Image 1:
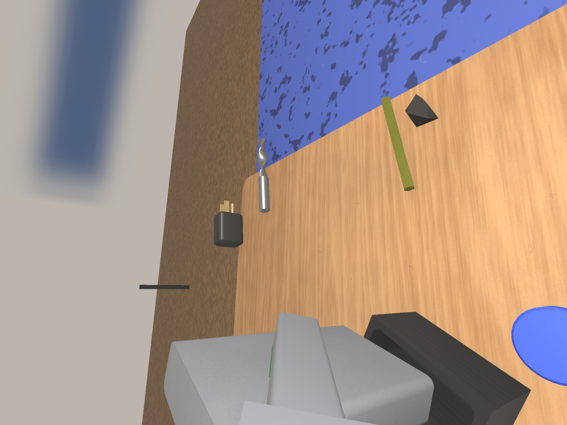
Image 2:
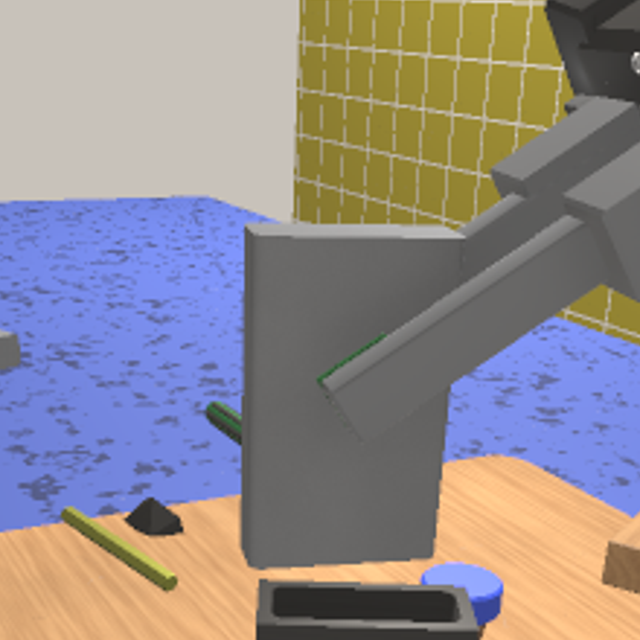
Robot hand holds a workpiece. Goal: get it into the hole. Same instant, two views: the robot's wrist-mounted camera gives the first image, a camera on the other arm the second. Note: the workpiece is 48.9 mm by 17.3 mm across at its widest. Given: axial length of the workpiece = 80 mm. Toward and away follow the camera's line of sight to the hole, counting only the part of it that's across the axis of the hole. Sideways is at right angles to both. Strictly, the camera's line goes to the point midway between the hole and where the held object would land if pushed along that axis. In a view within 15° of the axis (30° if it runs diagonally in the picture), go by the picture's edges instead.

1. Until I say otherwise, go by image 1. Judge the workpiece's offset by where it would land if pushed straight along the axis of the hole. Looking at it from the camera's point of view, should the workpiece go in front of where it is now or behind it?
front
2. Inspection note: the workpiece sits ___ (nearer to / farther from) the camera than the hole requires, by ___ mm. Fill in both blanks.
Farther from, 3.6 mm
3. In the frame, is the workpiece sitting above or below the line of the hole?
Above
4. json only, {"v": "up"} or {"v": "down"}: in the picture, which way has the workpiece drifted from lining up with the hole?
{"v": "up"}
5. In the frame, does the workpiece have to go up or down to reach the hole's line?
It has to go down in the frame.
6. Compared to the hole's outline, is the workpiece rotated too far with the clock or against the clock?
against
